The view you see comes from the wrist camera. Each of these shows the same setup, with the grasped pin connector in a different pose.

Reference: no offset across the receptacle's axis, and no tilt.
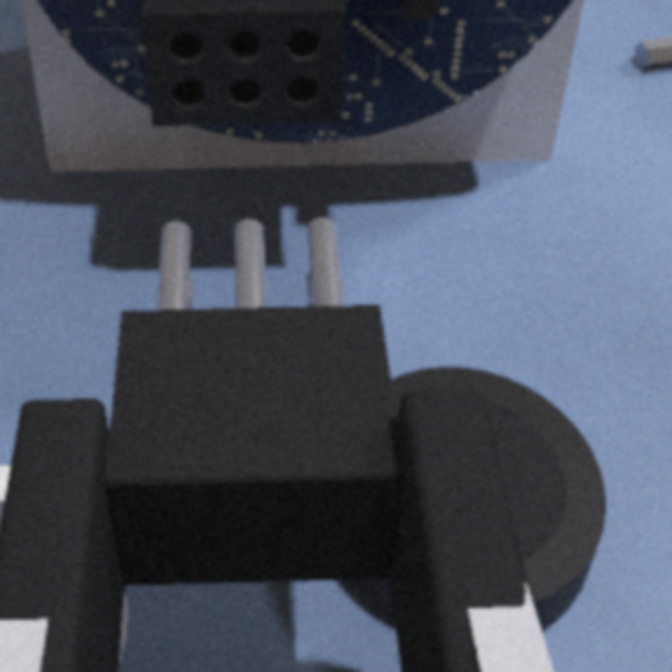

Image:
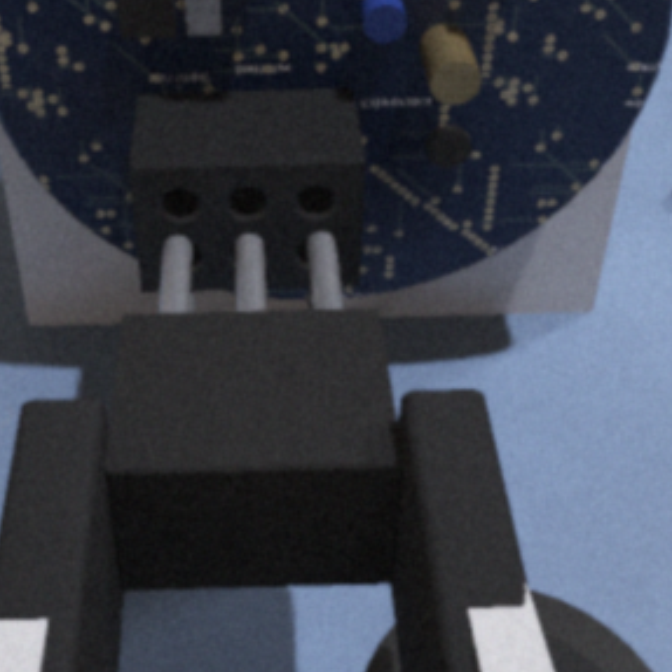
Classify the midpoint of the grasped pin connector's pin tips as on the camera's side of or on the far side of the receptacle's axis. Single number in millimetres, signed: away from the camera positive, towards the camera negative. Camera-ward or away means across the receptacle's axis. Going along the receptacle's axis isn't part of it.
0.3
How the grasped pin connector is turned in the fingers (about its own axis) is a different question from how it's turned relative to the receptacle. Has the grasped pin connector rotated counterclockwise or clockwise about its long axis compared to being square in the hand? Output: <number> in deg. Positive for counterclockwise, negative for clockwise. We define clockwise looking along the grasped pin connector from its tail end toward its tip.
0
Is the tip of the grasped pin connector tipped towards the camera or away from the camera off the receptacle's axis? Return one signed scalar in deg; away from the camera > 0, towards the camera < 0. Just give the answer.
0
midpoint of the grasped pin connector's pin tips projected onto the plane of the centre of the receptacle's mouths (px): (249, 232)

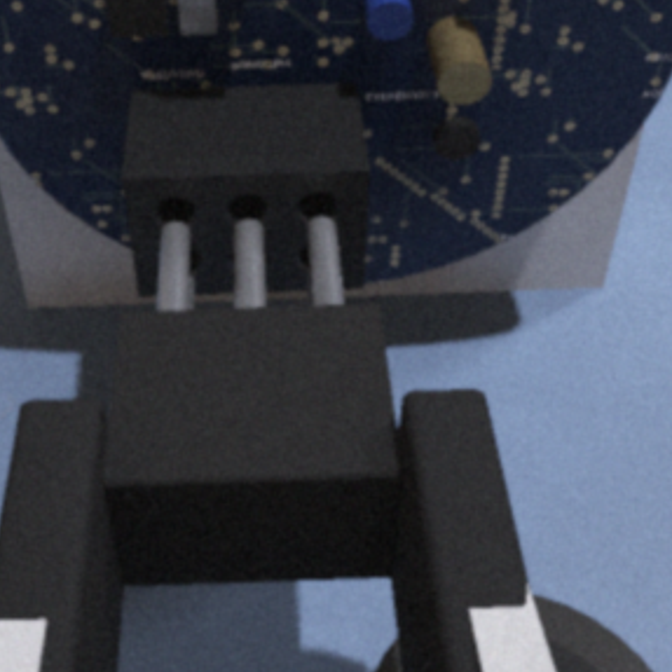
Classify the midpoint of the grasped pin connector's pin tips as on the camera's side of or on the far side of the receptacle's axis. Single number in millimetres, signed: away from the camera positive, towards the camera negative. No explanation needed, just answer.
0.0
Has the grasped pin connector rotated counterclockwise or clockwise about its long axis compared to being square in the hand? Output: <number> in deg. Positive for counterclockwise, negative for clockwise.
1
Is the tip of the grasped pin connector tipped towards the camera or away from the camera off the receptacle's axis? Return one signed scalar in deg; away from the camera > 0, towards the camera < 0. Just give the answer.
0
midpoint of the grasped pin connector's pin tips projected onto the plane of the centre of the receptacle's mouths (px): (249, 237)

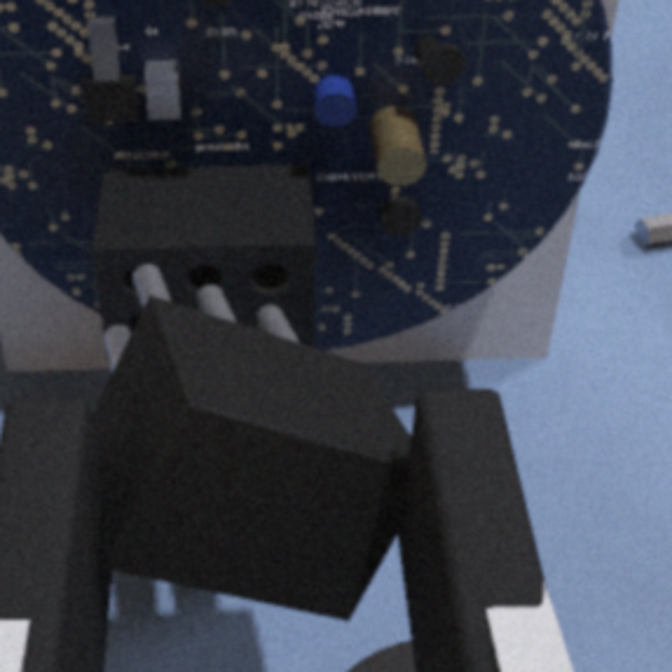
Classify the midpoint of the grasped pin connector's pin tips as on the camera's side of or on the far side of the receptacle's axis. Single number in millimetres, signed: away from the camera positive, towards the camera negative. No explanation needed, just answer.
-5.6
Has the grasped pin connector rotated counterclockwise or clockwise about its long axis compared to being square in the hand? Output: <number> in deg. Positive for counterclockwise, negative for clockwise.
-28
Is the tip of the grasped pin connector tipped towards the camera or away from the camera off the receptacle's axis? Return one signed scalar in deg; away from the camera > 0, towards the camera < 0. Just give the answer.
16
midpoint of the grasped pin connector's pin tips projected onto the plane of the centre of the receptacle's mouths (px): (196, 270)

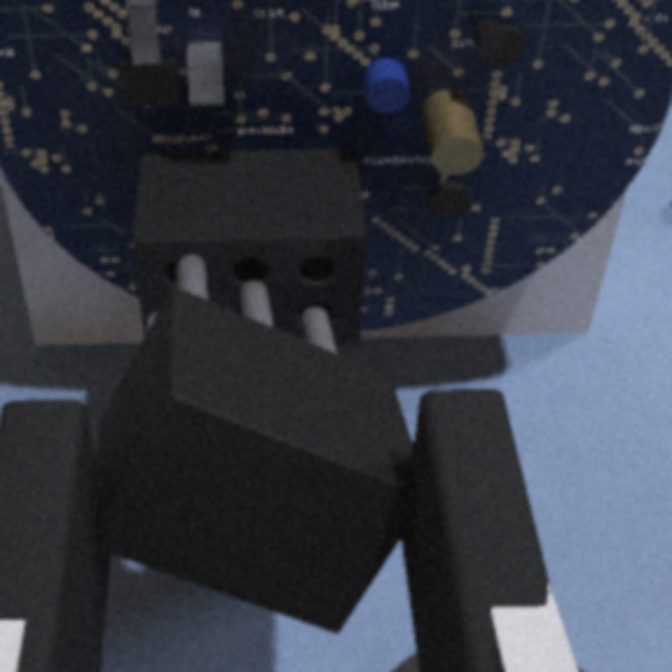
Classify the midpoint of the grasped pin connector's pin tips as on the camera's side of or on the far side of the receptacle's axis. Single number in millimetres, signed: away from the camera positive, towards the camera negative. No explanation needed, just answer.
-1.4
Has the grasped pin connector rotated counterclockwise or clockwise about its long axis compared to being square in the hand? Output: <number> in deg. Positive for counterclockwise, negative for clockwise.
-28
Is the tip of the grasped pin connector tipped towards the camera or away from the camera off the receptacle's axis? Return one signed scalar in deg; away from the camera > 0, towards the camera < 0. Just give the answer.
19
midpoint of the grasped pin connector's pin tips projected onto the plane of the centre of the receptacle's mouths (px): (237, 288)

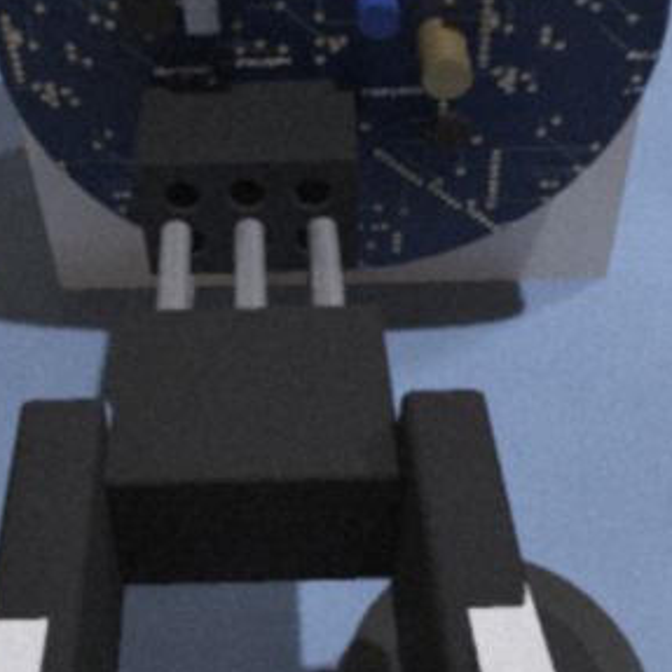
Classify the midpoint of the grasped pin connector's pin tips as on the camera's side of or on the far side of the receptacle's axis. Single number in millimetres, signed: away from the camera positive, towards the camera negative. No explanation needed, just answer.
-6.0
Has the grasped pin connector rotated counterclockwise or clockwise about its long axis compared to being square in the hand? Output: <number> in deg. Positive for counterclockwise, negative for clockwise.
0
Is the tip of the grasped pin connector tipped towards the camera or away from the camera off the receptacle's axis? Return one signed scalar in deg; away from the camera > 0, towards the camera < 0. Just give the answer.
0
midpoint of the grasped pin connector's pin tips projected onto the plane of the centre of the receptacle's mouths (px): (252, 184)

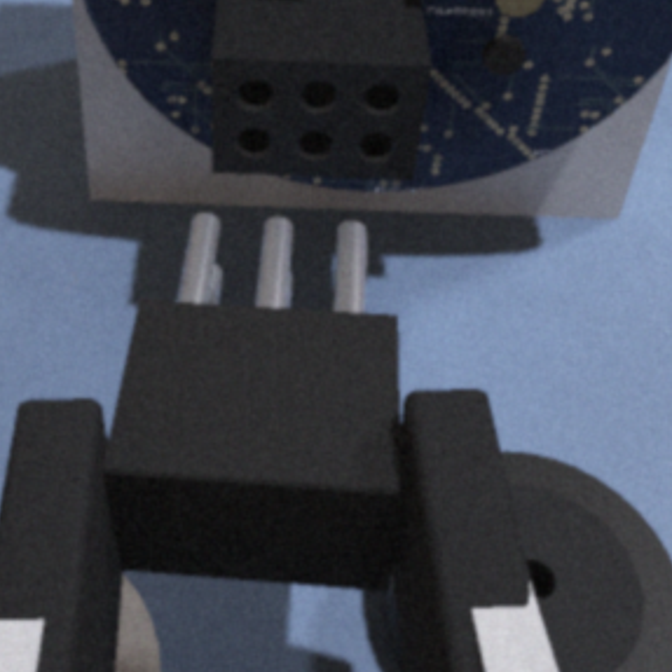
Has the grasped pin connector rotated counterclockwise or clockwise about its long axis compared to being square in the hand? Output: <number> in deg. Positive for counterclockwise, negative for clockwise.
0
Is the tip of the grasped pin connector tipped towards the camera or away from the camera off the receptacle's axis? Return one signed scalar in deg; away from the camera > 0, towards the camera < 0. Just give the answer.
-1
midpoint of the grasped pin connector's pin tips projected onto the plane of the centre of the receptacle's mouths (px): (279, 121)
